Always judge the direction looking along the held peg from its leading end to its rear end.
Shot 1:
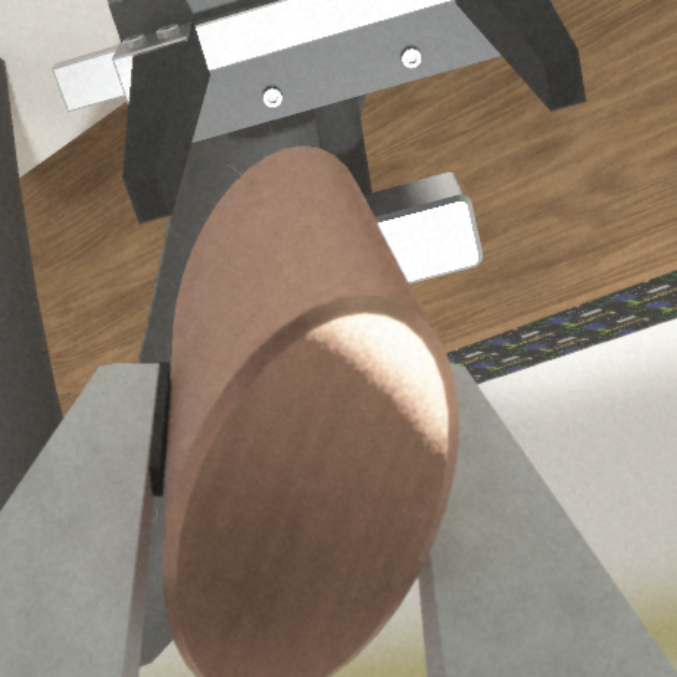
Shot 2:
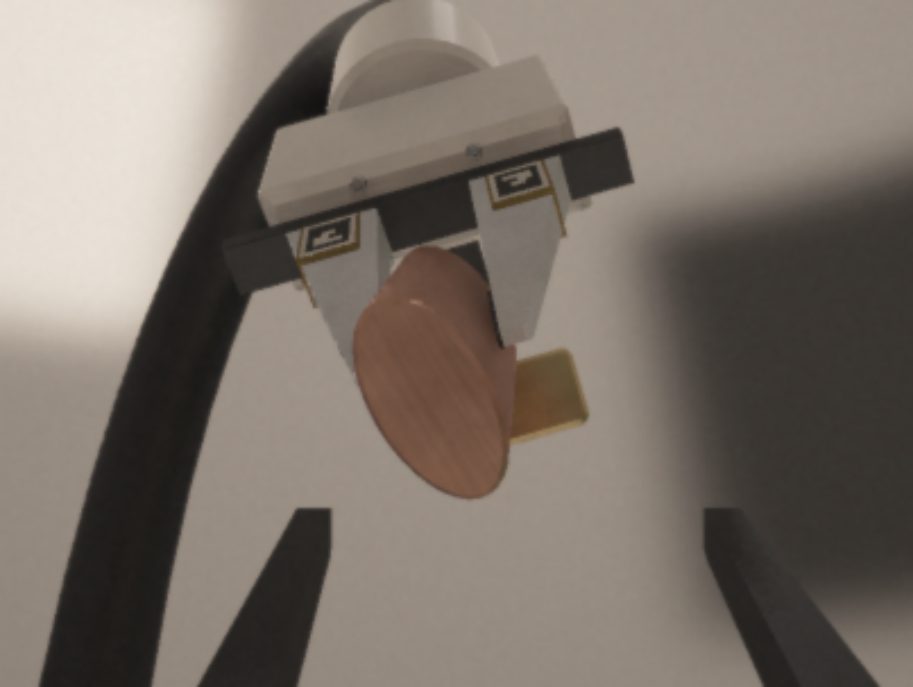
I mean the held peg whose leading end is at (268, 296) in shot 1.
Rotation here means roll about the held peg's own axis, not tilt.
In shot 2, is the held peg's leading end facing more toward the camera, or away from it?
Toward

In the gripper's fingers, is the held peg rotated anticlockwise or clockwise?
Anticlockwise

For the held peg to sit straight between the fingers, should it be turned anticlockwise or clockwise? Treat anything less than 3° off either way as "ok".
Clockwise
